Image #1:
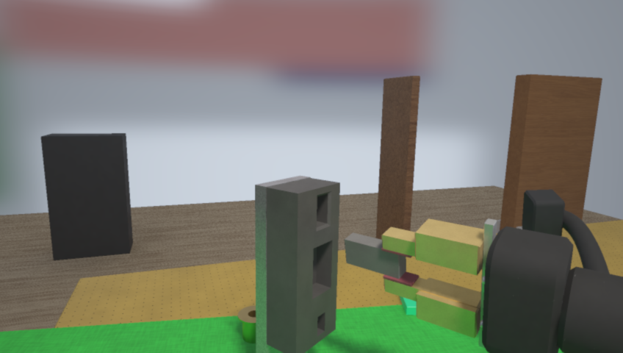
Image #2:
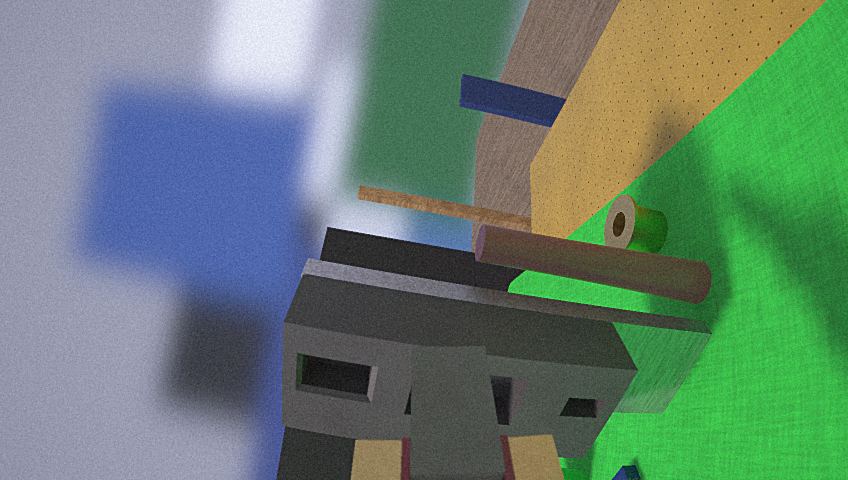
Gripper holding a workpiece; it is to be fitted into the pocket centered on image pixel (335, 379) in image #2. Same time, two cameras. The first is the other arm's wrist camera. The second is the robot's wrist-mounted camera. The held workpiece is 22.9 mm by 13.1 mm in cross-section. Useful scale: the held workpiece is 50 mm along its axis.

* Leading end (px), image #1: [349, 247]
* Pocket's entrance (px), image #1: [324, 210]
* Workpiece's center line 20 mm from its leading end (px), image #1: [369, 253]
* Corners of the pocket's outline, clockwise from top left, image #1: [318, 197], [330, 193], [329, 224], [317, 228]
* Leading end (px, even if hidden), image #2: [447, 360]
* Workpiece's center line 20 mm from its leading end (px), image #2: [451, 405]
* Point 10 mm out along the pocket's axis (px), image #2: [331, 398]
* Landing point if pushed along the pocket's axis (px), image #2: [446, 342]
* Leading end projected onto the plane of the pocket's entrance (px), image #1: [340, 245]
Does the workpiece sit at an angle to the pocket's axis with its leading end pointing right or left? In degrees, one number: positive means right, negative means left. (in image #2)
0
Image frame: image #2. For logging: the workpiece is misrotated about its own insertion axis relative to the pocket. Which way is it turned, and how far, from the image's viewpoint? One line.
counterclockwise 12 degrees
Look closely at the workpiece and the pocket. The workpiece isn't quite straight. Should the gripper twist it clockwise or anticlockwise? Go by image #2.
clockwise
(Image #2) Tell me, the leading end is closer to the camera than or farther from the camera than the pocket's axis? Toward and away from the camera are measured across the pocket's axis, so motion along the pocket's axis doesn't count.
Closer
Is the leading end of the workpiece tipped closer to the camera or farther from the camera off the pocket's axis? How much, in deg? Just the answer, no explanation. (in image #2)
0 degrees
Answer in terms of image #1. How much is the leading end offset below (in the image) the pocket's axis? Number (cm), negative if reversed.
2.44
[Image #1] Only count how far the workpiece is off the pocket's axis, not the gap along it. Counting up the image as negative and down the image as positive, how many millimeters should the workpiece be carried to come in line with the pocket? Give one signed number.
-24.4 mm
